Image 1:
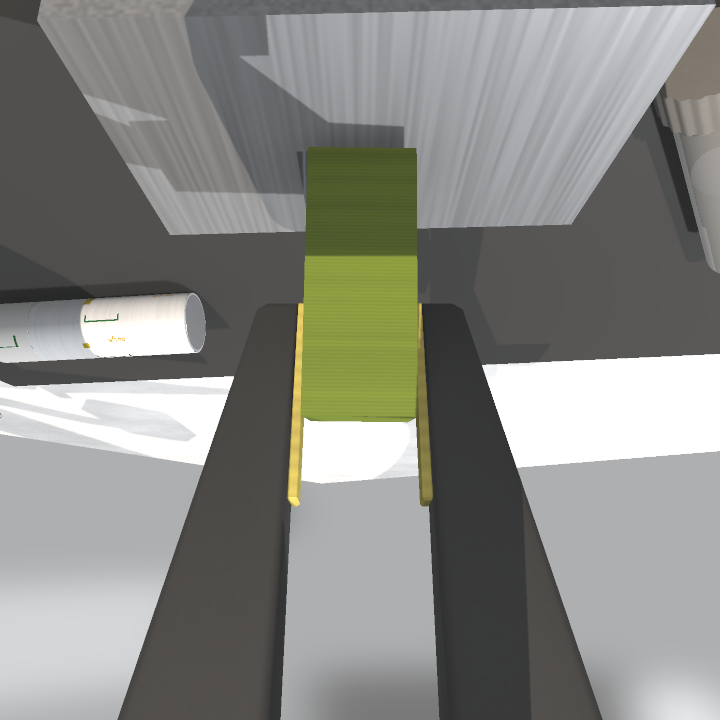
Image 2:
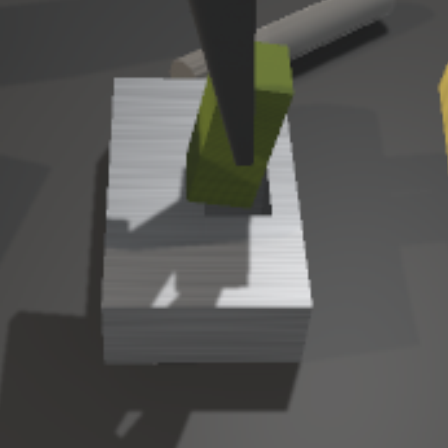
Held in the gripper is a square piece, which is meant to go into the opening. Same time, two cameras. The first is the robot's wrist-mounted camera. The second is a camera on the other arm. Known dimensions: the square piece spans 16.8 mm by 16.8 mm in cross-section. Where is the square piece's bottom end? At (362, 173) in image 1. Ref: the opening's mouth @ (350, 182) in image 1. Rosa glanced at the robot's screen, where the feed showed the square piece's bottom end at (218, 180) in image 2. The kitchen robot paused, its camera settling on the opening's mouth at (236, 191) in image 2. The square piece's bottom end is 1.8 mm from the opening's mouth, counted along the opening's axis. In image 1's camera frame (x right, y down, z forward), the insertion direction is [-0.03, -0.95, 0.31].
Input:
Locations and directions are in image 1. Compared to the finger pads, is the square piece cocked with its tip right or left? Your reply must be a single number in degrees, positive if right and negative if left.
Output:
1
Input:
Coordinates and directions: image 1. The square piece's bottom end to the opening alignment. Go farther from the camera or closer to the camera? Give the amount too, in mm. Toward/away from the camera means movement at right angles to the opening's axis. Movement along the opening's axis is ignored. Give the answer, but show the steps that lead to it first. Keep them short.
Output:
Image 1: tip at (362, 173), opening at (350, 182)
Image 2: tip at (218, 180), opening at (236, 191)
Let g be the gap along the axis, d the offset away from image 1's camera, and s the offset to the right in image 1
s ≈ 2.0 mm
In image 1 it looks -1.4 mm out along the axis: 0.81 g + 0.58 d - 0.01 s = -1.4
In image 2 it looks -5.1 mm across the axis (right is positive): 0.99 d - 0.13 s = -5.1
Solving: g = 1.8 mm, d = -4.9 mm
=> farther, 4.9 mm
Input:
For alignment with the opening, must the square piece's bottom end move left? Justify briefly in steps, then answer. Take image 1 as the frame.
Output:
Tip at (362, 173), opening at (350, 182)
Gap along the axis ≈ 1.8 mm
Pushed straight in, it lands at (361, 164)
Its miss has a component of 11.6 px right
Scale that way ≈ 5.72 px/mm
Offset = 11.6 / 5.72 = 2.0 mm
=> yes
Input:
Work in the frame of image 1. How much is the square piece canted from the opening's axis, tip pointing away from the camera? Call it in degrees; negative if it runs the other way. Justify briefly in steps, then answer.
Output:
Tip at (362, 173)
30 mm back along its center line: (360, 347)
If it were straight, that would be at (367, 340)
The difference has a component of 10.1 px farther from the camera
At about 2.14 px/mm, that's 10.1 / 2.14 = 4.7 mm
Its back end leans asin(4.7 / 30) = 9° that way, so its tip points closer to the camera
=> -9
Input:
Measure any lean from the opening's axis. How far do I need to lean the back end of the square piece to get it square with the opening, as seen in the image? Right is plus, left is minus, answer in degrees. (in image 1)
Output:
2°
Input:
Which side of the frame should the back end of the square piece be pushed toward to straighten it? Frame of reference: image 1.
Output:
Right
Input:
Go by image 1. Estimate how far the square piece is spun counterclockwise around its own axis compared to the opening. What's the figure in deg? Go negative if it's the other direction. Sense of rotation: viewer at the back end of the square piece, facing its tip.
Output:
0
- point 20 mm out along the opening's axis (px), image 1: (353, 284)
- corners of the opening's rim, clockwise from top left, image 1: (296, 151), (403, 148), (396, 209), (306, 211)
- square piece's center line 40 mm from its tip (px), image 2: (254, 69)
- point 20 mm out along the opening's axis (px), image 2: (242, 136)
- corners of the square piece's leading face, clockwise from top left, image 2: (186, 153), (247, 160), (251, 208), (187, 201)
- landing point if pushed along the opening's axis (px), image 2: (217, 185)
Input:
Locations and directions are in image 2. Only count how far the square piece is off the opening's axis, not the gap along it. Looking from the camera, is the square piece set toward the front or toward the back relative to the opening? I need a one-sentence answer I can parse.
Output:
It is set toward the back.
